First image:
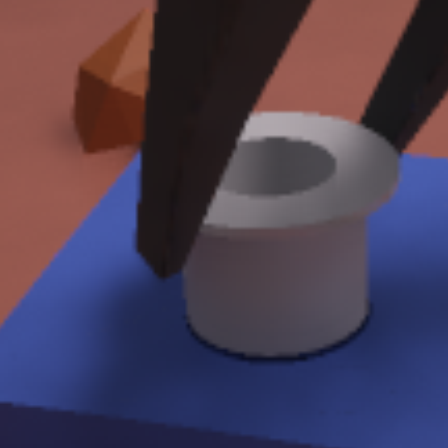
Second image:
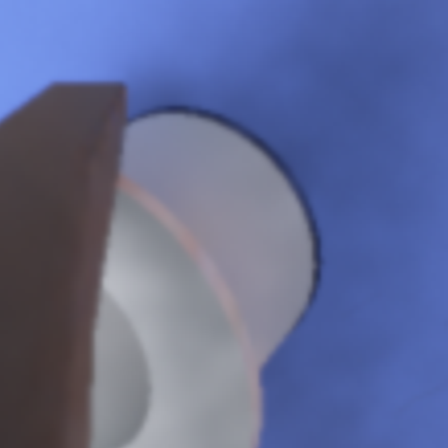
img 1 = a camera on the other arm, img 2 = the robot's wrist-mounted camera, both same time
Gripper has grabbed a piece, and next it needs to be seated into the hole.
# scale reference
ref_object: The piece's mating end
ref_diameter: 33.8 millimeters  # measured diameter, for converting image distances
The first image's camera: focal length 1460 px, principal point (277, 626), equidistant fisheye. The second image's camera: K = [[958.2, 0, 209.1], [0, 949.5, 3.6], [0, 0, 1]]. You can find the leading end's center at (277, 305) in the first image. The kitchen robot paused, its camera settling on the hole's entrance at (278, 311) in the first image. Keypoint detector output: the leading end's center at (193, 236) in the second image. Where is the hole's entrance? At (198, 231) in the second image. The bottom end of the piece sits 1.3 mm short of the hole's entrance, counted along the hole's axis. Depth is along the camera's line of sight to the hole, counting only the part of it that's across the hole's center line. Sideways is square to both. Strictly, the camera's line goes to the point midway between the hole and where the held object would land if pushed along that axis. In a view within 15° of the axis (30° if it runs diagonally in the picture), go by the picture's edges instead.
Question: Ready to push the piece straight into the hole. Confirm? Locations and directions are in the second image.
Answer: Yes. It's lined up and straight, so push it straight in.
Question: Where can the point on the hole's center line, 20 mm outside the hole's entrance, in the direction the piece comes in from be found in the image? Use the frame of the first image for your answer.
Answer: (273, 217)
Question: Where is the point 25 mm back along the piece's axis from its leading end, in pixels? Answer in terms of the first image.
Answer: (271, 187)
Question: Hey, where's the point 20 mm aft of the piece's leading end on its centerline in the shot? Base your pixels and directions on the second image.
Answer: (106, 311)
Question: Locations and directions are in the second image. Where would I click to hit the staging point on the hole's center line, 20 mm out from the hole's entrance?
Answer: (113, 304)
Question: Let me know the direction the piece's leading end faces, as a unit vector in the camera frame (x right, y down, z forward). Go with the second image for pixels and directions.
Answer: [0.47, -0.22, 0.85]
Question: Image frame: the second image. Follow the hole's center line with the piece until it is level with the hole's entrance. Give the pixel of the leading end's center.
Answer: (198, 232)
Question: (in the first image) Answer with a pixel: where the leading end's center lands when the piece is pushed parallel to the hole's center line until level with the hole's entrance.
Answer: (277, 311)
